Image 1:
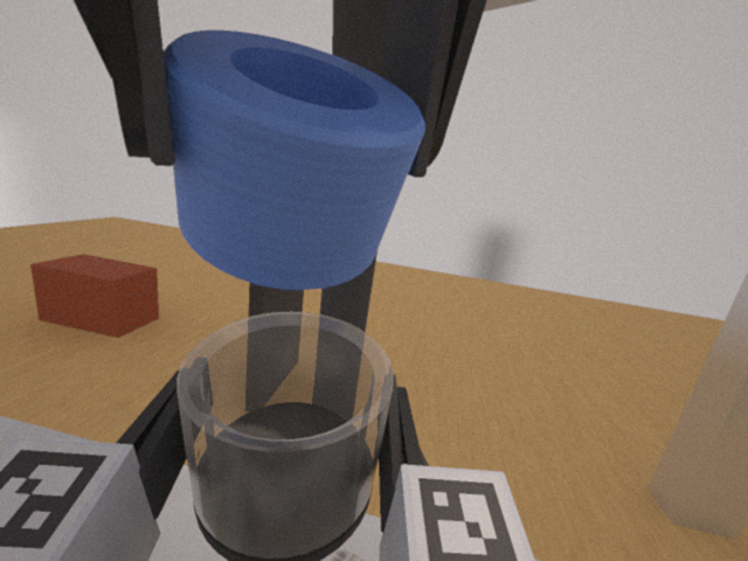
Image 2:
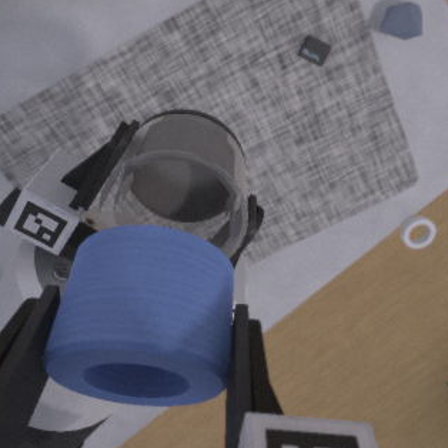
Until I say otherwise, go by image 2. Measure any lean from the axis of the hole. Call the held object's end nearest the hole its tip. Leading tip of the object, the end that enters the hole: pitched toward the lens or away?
Toward the lens

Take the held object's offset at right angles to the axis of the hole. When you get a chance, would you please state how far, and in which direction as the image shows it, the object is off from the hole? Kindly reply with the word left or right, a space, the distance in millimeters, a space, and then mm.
left 1.1 mm

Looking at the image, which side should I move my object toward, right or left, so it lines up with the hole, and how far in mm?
Right, 1.1 mm

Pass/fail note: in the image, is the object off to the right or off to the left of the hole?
Off to the left

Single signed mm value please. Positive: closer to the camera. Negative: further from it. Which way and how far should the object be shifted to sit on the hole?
-4.2

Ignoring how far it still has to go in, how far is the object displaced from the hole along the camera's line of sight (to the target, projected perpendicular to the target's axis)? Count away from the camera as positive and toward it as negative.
-4.2 mm
